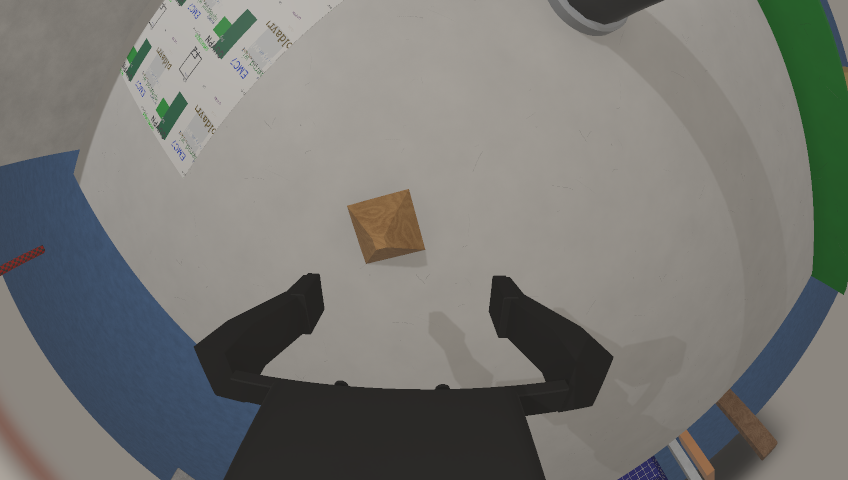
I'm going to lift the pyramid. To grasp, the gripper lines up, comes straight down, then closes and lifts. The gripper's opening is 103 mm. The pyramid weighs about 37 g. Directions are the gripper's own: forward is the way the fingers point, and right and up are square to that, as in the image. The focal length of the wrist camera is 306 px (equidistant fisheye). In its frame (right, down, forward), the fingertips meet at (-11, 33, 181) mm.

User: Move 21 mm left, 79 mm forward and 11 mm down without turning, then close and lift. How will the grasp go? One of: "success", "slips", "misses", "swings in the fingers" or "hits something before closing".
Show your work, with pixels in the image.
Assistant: Open fingertips: (328, 261) and (446, 262)
Their height above the table: 30 mm
Way in: clear.
The fingers overlap it by 7 mm from their tips.
They meet a corner or a slope.
That's too steep for friction to hold.
Answer: slips

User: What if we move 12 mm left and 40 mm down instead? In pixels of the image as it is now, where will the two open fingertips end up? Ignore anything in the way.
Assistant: (313, 342) and (465, 347)

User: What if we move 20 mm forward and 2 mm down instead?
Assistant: (331, 281) and (484, 282)

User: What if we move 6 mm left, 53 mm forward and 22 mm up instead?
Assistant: (333, 233) and (471, 234)

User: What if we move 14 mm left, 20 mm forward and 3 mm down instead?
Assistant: (312, 281) and (463, 284)

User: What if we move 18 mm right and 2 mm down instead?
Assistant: (350, 296) and (517, 296)

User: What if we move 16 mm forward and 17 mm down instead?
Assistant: (332, 304) and (483, 306)

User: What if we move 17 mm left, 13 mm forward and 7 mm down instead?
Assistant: (306, 291) and (459, 294)

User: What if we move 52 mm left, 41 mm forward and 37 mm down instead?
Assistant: (284, 305) and (408, 311)
